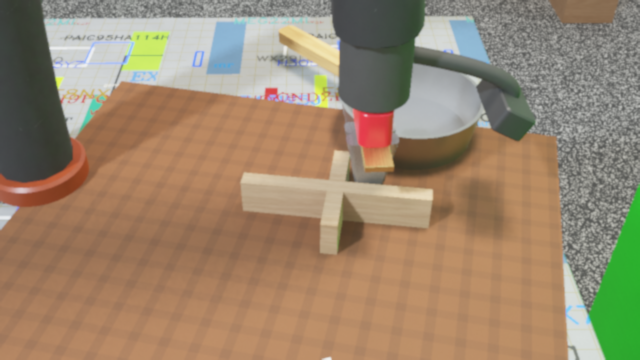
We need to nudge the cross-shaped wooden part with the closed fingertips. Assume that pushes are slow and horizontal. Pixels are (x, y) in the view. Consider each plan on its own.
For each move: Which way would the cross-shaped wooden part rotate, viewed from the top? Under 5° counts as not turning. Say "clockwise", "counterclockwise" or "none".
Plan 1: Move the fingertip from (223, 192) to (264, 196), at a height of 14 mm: none
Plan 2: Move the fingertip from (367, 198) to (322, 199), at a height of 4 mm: counterclockwise
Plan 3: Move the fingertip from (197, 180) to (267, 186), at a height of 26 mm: none
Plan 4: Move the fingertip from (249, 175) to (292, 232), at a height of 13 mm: counterclockwise
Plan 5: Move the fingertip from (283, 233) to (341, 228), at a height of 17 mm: counterclockwise
